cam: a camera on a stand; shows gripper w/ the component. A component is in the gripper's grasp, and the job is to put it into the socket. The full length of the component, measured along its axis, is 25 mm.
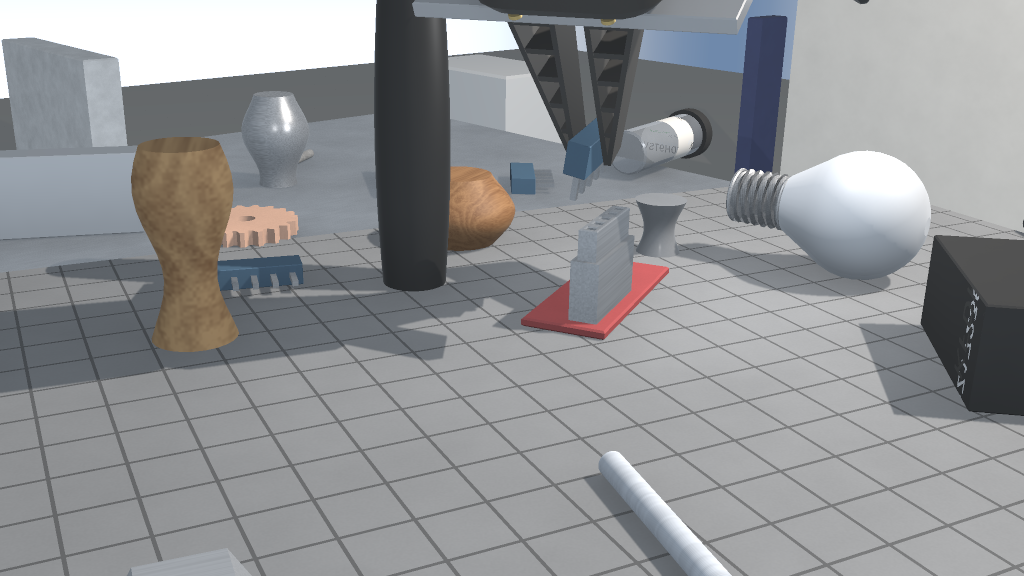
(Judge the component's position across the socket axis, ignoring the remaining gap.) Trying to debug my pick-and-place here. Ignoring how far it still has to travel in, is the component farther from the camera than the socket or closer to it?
Farther
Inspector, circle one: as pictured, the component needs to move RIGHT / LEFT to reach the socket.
Right
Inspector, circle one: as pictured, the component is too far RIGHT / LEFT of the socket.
Left
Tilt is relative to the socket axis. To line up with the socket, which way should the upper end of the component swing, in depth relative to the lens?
Away from the lens
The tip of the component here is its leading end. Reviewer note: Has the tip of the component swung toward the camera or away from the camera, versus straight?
The tip has swung 10.9° away from the camera.
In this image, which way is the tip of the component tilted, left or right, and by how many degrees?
Left, 7.3 degrees
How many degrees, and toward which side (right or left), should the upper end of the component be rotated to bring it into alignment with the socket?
7.3° to the left
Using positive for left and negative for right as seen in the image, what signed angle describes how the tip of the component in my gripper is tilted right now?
7.3°
